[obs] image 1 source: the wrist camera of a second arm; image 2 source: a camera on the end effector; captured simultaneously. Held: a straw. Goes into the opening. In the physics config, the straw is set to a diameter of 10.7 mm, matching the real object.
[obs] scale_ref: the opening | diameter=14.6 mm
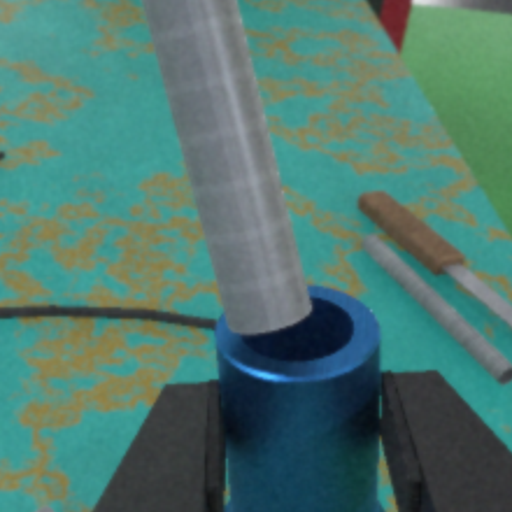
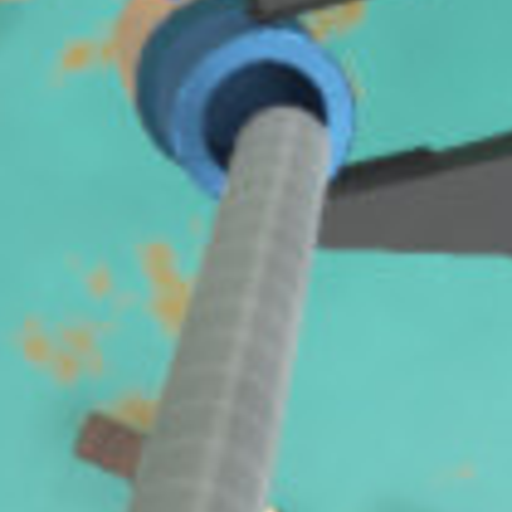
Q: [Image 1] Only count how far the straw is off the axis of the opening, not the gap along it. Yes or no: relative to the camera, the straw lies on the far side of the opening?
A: No

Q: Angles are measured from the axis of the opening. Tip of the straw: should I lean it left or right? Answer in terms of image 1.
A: Left.

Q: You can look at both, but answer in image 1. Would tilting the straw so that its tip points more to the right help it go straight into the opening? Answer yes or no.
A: no

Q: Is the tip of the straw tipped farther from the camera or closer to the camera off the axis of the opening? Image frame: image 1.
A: closer

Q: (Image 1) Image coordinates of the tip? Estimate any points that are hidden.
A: [269, 316]

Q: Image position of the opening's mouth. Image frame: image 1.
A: [296, 326]

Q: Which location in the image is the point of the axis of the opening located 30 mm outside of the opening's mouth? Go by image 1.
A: [287, 103]

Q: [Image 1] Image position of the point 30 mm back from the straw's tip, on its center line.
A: [209, 81]

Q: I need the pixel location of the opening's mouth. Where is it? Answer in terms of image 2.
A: [264, 123]

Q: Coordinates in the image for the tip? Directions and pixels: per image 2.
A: [283, 151]

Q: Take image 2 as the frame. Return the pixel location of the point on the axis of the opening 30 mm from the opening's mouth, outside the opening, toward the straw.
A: [303, 164]

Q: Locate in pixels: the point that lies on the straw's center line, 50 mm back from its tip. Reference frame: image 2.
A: [232, 361]

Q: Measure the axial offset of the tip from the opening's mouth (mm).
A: 2.6 mm

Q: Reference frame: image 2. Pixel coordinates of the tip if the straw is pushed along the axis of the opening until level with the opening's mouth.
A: [280, 148]

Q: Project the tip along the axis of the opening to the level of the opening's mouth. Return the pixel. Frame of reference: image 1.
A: [270, 333]

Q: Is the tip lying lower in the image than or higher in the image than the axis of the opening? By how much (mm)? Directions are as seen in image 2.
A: lower, 2.9 mm
